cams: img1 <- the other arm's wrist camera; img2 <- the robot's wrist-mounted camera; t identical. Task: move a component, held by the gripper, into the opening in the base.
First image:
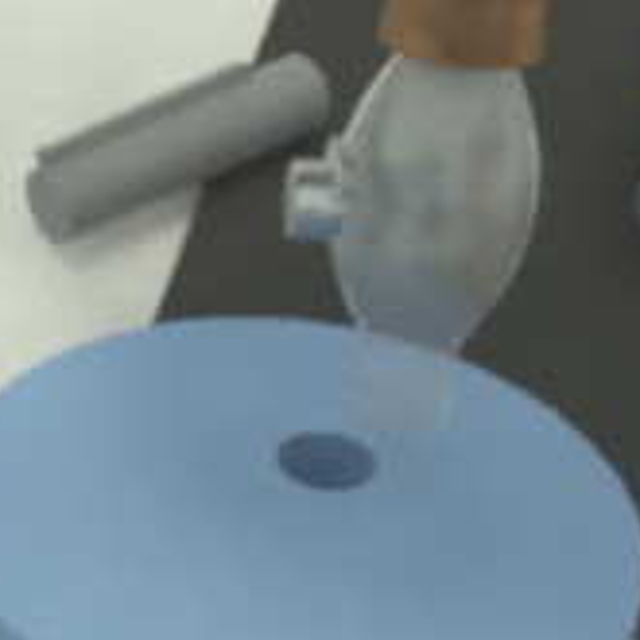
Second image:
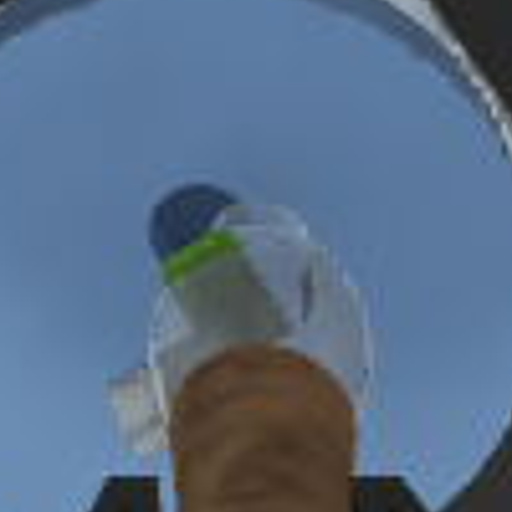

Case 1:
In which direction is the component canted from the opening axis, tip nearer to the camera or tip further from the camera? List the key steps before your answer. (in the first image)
If it were straight, the component would be seen about 57° from end-on
It's seen about 64° from end-on
Its tail end leans 64 - 57 = 7° further from the camera, so its tip points nearer to the camera
=> nearer

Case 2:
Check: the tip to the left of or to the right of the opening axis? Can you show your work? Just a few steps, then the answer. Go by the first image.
Tip at (396, 410), opening at (326, 460)
Gap along the axis ≈ 7.7 mm
Pushed straight in, it lands at (385, 469)
Its miss has a component of 59.7 px to the right
Scale that way ≈ 9.3 px/mm
Offset = 59.7 / 9.3 = 6.4 mm
=> right
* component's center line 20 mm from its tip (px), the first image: (425, 237)
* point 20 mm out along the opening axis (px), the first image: (350, 304)
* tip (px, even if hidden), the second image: (258, 246)
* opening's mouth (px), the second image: (199, 231)
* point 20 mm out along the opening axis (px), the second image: (203, 329)
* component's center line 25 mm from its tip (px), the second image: (260, 352)
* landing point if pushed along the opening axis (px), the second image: (255, 211)
